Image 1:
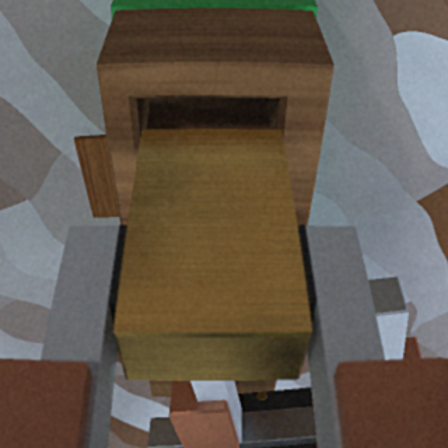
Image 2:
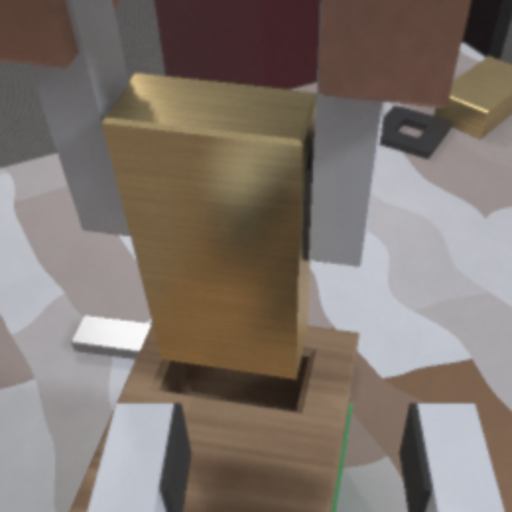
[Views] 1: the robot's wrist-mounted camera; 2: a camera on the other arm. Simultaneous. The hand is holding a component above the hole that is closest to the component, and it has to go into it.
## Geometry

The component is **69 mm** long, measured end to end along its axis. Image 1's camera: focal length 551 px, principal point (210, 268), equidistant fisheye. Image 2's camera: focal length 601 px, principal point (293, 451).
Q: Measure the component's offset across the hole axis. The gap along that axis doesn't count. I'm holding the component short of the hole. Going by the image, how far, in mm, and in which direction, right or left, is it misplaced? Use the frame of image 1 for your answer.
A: 1.1 mm, right
